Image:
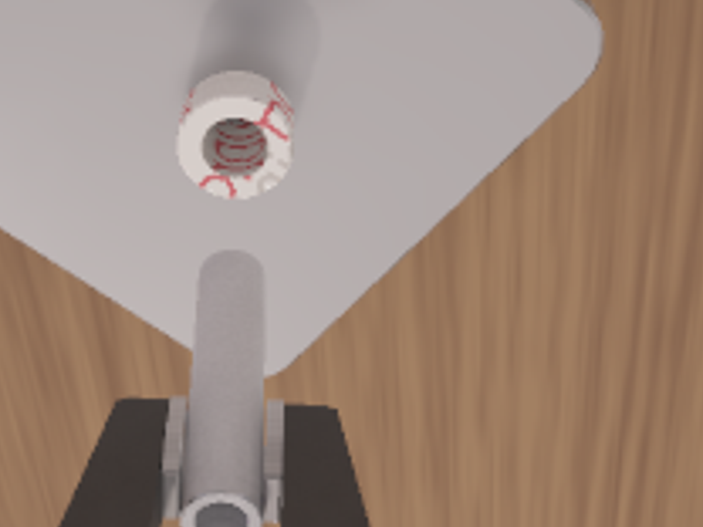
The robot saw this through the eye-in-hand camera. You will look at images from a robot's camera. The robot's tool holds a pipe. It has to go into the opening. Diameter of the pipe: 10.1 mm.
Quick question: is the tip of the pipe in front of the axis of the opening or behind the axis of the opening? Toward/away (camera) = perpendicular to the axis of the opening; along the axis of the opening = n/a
Behind
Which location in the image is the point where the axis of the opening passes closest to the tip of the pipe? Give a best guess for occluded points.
x=225, y=258
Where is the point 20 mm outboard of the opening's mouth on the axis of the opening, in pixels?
x=230, y=210
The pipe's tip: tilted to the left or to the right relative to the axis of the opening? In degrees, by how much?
Left, 1°
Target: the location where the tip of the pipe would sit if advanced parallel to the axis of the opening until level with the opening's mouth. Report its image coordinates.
x=240, y=165
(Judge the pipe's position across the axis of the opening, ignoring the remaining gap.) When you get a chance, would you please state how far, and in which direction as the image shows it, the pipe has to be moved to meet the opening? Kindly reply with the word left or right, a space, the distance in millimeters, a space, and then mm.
left 1.1 mm
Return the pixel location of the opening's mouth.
x=235, y=148
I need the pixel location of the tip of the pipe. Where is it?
x=231, y=277
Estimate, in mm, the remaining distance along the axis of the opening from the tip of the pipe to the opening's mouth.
34.1 mm
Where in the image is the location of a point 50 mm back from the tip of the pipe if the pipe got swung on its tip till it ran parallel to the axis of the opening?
x=214, y=505
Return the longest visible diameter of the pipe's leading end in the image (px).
66 px
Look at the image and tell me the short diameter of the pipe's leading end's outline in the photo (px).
55 px
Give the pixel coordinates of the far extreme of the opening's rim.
x=232, y=178
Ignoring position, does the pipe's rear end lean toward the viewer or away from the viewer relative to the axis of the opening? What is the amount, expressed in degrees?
0°
